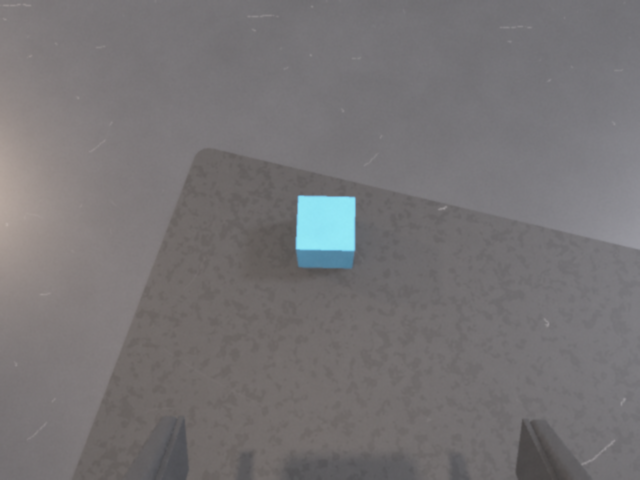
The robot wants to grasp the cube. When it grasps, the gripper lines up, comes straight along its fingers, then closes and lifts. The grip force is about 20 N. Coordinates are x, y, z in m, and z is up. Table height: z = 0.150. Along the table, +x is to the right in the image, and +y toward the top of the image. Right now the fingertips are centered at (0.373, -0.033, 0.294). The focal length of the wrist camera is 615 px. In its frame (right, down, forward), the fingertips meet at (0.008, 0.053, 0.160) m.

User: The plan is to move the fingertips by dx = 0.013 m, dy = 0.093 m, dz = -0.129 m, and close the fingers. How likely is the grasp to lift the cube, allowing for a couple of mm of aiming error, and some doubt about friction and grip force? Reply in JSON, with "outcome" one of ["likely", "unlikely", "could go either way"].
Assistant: {"outcome": "unlikely"}

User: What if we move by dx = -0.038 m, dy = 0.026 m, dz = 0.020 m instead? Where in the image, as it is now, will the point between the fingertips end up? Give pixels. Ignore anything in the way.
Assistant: (198, 330)

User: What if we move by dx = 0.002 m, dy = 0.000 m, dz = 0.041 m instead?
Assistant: (372, 435)

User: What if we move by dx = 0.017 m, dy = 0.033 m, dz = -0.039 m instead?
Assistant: (395, 345)

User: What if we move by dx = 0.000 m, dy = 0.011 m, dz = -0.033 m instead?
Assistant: (347, 412)

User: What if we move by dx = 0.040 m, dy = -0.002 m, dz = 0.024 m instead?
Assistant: (536, 448)
